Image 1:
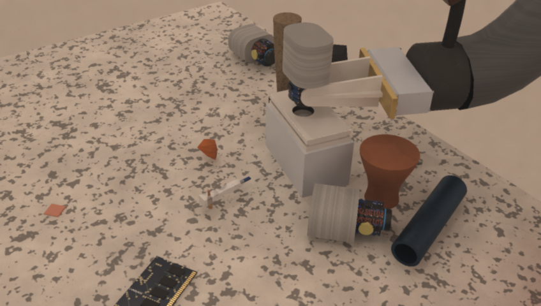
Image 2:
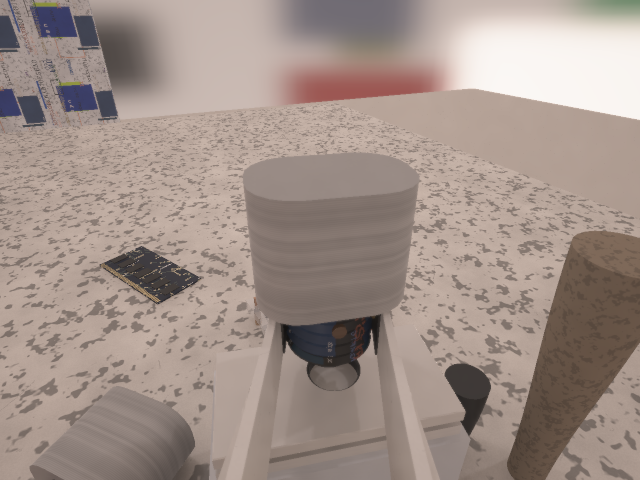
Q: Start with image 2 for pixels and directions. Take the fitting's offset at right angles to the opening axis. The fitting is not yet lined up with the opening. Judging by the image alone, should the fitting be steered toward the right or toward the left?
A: Toward the right
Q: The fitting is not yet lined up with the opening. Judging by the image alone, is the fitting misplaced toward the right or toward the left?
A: Toward the left
